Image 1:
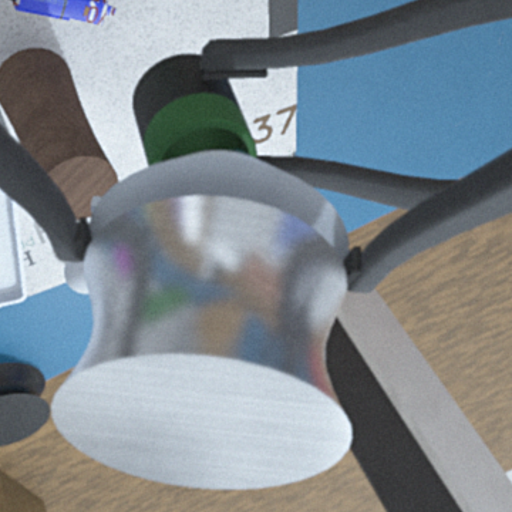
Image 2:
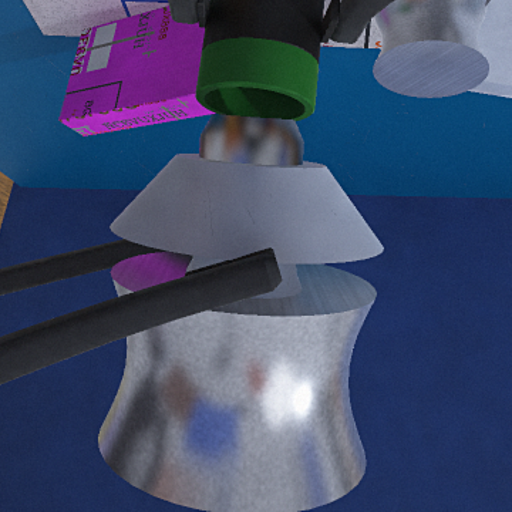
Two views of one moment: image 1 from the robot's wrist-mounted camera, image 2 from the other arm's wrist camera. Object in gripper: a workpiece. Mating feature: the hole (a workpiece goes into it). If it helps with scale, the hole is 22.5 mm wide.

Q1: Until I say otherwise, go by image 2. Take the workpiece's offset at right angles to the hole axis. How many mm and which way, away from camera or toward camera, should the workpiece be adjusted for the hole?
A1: 4 mm away from the camera.
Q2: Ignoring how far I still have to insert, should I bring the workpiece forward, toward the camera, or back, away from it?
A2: I should bring it back.
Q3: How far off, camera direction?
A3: 4 mm too close to the camera.
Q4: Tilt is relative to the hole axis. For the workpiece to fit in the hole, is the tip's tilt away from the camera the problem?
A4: No
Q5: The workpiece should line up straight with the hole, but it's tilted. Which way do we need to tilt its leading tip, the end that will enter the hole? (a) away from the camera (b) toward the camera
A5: a
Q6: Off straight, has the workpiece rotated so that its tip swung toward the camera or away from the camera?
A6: Toward the camera
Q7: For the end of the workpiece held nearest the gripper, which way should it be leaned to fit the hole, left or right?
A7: left
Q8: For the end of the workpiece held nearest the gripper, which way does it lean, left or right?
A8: right
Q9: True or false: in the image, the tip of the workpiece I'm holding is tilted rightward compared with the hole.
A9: False
